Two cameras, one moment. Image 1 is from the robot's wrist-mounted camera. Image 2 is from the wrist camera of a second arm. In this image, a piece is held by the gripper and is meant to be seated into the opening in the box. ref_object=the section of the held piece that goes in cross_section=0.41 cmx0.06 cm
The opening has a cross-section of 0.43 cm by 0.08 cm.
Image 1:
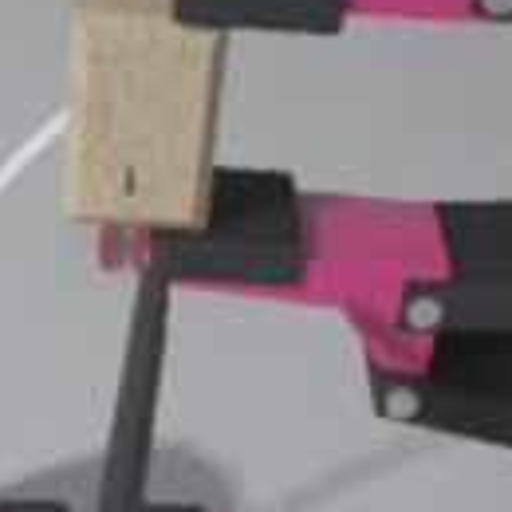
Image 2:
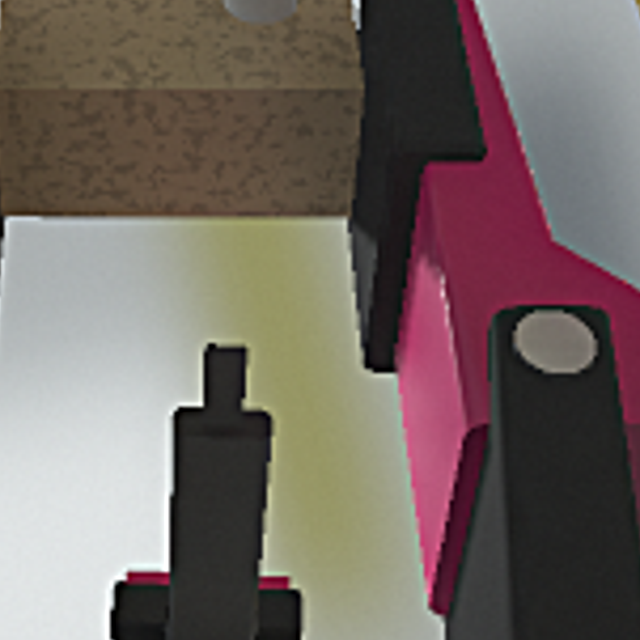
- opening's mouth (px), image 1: (130, 182)
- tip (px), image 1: (162, 254)
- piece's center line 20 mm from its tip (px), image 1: (147, 341)
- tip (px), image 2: (226, 347)
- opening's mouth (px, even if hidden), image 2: (253, 145)
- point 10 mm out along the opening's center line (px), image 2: (250, 225)
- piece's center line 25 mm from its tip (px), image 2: (219, 481)
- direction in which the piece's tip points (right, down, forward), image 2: [0.01, -0.70, -0.72]
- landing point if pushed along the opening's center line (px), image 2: (232, 174)
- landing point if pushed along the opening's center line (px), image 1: (158, 169)
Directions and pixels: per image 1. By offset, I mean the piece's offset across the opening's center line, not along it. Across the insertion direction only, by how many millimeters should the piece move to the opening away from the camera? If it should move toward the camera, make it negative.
+1.6 mm
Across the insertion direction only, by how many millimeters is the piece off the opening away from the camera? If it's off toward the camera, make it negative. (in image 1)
-1.6 mm
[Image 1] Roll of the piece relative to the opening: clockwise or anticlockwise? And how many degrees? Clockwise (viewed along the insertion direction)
Can't tell exactly from this view: probably between 21 degrees clockwise and 9 degrees anticlockwise. A closer look or another angle would help.
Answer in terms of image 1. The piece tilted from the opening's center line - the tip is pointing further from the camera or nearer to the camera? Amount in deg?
1 degree further
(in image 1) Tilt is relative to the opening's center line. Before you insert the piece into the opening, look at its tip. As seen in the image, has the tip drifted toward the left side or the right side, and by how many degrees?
The right side, 5 degrees
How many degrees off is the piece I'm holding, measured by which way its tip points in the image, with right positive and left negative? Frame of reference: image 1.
5°
